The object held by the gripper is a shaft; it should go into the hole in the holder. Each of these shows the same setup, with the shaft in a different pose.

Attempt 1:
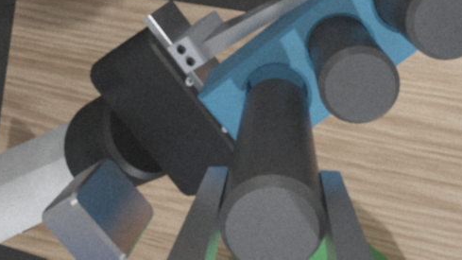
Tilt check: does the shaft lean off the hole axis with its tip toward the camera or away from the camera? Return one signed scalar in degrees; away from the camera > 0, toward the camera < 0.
0
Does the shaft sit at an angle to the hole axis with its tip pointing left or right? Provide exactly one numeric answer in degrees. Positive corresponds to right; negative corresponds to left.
0
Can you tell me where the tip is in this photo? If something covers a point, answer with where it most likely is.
x=276, y=107
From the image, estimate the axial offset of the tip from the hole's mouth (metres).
0.0104 m

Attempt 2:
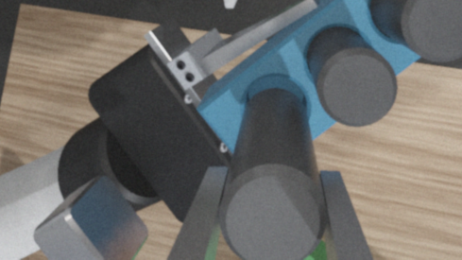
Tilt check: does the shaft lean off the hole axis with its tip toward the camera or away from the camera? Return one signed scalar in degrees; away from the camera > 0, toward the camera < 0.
1
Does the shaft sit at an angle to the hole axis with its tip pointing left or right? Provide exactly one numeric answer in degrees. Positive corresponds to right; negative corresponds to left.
0
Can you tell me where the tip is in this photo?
x=275, y=118
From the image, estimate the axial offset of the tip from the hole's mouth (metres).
0.0098 m

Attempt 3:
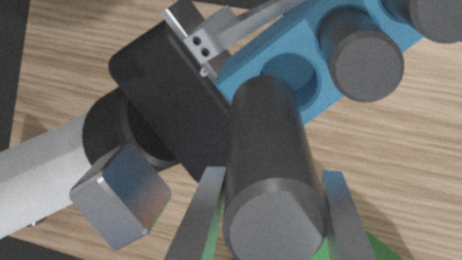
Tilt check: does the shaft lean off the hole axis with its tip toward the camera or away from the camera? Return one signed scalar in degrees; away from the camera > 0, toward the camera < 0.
-2
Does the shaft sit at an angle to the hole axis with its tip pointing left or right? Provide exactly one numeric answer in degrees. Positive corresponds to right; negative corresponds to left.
-6
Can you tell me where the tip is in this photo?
x=263, y=103
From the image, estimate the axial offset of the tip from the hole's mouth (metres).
0.0228 m

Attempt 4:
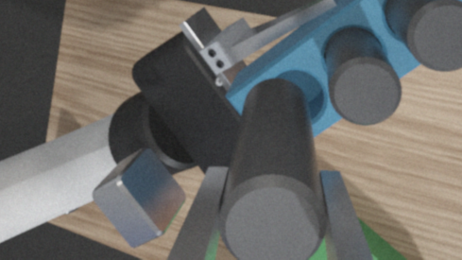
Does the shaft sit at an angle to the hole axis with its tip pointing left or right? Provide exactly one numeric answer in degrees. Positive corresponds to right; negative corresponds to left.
-5
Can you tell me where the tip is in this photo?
x=276, y=107
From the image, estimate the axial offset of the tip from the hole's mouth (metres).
0.0290 m

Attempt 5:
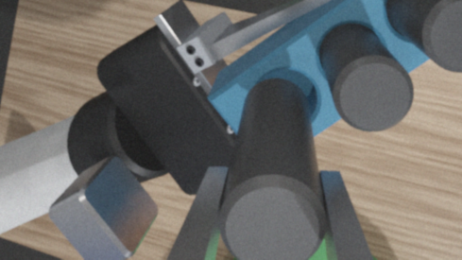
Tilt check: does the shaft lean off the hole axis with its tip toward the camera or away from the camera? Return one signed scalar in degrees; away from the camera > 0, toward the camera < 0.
0
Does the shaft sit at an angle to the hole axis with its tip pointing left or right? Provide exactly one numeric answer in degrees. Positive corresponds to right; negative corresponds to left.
0
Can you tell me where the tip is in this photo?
x=276, y=107
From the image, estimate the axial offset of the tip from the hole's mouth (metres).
0.0115 m
